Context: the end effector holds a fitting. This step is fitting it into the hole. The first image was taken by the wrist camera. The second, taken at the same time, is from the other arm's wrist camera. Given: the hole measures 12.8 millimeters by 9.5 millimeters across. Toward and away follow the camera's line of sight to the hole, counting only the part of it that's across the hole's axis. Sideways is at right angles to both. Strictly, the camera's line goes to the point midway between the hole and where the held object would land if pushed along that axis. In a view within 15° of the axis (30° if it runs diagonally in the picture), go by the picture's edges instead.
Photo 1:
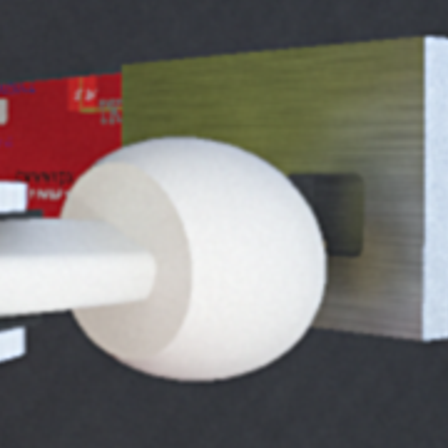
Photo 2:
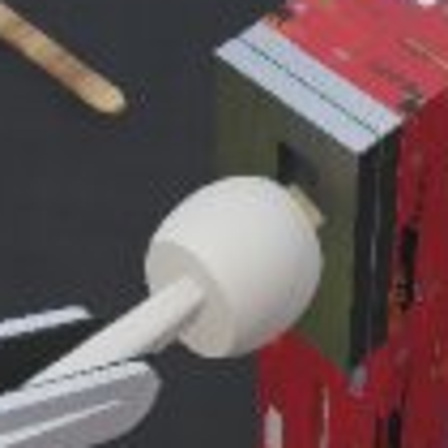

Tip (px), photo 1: [285, 253]
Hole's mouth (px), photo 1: [323, 214]
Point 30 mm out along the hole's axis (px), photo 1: [116, 218]
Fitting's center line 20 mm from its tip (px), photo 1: [152, 259]
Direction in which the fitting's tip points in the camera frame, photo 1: [0.83, 0.01, 0.56]
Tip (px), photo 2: [300, 216]
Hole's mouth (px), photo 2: [296, 179]
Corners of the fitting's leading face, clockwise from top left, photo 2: [294, 183], [325, 219], [306, 248], [276, 213]
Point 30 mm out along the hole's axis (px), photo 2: [158, 282]
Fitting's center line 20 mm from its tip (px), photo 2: [208, 284]
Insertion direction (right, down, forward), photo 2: [0.67, -0.41, 0.61]
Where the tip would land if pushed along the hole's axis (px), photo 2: [316, 204]
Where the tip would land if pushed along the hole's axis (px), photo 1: [308, 252]
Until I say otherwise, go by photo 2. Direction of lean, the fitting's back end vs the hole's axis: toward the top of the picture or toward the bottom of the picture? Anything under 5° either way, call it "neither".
neither
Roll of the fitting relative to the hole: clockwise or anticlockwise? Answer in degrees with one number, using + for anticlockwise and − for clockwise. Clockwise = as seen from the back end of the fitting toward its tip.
-22
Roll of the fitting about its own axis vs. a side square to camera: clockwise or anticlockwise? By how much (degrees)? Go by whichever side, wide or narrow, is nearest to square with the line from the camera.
Can't tell exactly from this view: somewhere between 8° clockwise and 21° anticlockwise. A closer look or another angle would help.
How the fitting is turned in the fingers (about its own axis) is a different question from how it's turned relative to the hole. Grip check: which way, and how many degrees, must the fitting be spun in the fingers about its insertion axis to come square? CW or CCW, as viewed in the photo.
CCW 22°
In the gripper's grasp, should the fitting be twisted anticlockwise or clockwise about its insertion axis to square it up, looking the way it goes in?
Anticlockwise
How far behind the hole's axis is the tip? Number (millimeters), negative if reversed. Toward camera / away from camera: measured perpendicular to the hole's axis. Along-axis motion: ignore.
-0.5
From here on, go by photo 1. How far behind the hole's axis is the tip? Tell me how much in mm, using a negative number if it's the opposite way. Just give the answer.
2.6
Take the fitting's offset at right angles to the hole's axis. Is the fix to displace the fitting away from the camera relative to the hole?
No
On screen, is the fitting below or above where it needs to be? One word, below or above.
below
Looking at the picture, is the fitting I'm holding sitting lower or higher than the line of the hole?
lower
